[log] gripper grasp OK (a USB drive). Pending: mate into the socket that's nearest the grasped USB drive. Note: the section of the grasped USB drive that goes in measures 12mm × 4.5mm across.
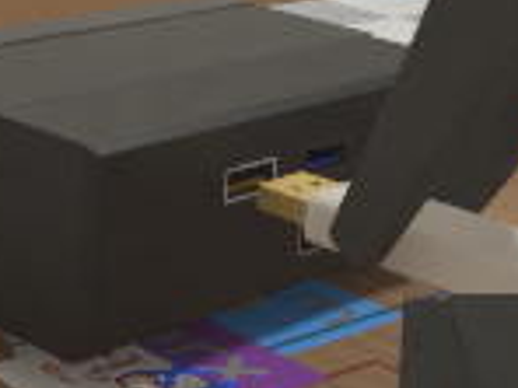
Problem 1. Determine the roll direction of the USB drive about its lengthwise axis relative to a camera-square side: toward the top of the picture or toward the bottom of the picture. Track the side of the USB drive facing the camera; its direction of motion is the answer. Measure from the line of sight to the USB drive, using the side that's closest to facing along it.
Down
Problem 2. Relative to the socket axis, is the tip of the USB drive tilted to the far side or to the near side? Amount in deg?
0°
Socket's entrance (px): x=250, y=180
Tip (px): x=279, y=189
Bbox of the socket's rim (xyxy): [226, 160, 274, 200]
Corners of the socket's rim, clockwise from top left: x=227, y=173, x=274, y=160, x=272, y=187, x=226, y=200
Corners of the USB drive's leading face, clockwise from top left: x=258, y=183, x=302, y=171, x=300, y=195, x=256, y=209
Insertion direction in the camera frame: [-0.71, -0.14, 0.69]
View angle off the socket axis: 53°
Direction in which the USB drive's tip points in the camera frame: [-0.71, -0.14, 0.69]
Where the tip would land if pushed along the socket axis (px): x=250, y=179
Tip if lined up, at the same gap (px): x=279, y=190
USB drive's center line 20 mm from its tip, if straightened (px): x=373, y=221
